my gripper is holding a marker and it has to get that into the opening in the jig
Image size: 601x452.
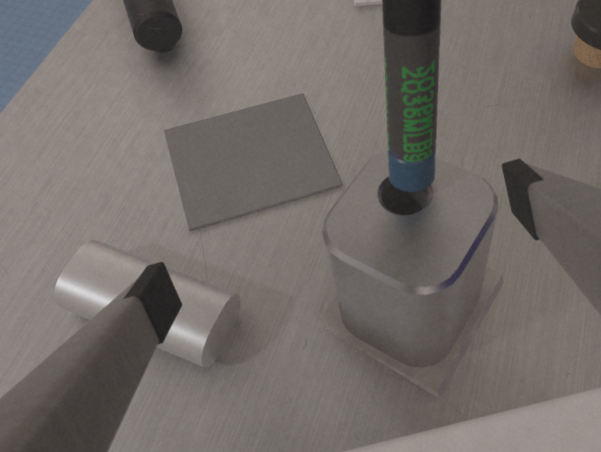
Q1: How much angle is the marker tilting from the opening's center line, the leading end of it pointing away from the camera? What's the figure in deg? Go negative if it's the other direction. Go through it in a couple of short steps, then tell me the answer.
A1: If it were straight, the marker would be seen about 39° from end-on
It's seen about 47° from end-on
Its rear end leans 47 - 39 = 8° away from the camera, so its leading end points towards the camera
So: -8
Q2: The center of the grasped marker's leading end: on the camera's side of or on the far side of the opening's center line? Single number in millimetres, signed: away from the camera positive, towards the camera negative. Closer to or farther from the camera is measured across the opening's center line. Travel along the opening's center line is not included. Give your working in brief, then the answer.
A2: Leading end at [411, 178], opening at [405, 193]
Gap along the axis ≈ 2.6 mm
Pushed straight in, it lands at [411, 183]
Its miss has a component of 9.3 px away from the camera
Scale that way ≈ 2.74 px/mm
Offset = 9.3 / 2.74 = 3.4 mm
So: 3.4
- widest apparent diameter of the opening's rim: 48 px
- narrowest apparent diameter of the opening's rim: 38 px
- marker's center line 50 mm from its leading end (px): [411, 16]
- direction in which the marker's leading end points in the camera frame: [0.08, 0.68, 0.72]
